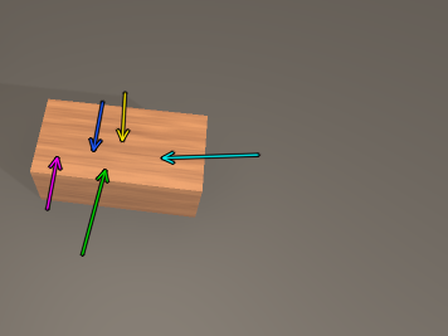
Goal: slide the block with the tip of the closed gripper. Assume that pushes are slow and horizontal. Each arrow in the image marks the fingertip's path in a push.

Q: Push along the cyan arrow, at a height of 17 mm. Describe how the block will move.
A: It slides along with almost no turn.
